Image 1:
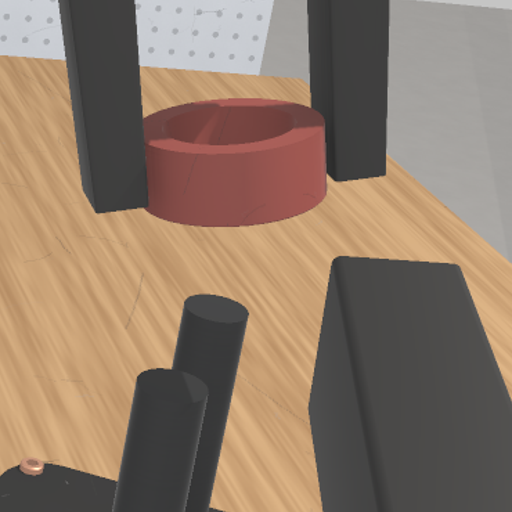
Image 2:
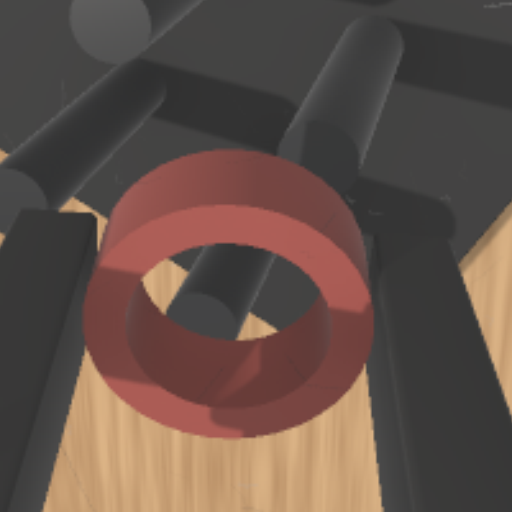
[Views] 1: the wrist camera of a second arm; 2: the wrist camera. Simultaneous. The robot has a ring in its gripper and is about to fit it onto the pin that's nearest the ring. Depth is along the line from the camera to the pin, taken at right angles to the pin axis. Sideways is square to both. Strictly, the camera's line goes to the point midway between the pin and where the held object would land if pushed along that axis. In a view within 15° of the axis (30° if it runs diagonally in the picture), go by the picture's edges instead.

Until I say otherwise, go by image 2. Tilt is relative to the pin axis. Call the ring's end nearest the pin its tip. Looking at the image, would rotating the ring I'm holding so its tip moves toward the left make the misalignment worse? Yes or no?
Yes
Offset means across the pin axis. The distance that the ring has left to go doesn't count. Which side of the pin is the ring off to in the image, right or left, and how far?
Left, 3.9 mm
